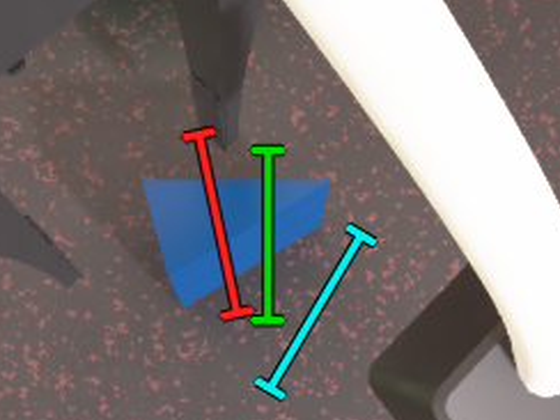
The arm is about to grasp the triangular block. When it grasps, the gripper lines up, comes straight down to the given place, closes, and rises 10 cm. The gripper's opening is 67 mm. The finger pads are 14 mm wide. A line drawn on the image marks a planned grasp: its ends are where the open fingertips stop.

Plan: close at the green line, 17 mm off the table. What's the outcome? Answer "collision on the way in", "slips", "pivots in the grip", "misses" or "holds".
holds
